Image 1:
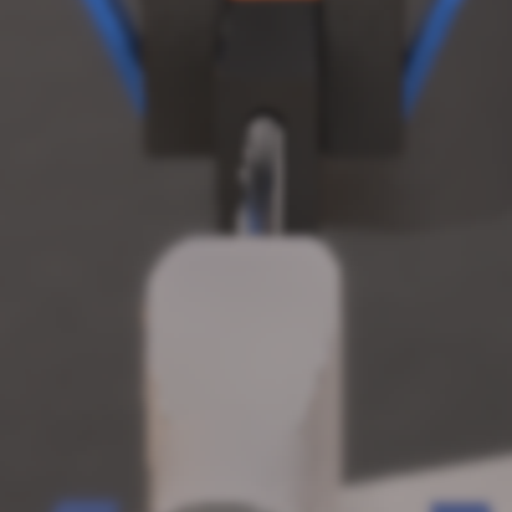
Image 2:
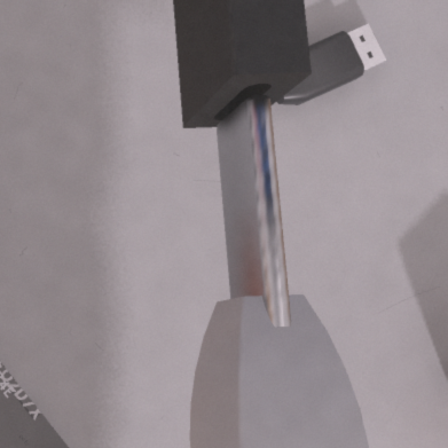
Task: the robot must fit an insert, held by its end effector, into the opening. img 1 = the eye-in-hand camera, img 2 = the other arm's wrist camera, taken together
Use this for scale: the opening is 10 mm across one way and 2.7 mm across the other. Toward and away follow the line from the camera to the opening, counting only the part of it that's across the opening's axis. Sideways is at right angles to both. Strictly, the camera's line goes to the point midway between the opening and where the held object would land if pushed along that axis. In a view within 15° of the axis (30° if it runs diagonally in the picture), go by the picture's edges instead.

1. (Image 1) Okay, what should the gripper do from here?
It's lined up and straight, so push it straight in.
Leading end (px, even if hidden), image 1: [265, 178]
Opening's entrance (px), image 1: [266, 174]
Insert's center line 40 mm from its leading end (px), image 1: [241, 424]
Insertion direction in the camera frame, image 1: [0.00, -0.40, 0.92]
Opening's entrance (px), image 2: [240, 103]
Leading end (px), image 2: [241, 112]
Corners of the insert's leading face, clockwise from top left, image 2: [214, 127], [249, 95], [272, 94], [234, 126]
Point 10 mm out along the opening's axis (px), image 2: [249, 197]
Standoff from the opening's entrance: 1 mm
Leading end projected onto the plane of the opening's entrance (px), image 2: [240, 103]
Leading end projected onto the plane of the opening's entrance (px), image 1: [266, 174]
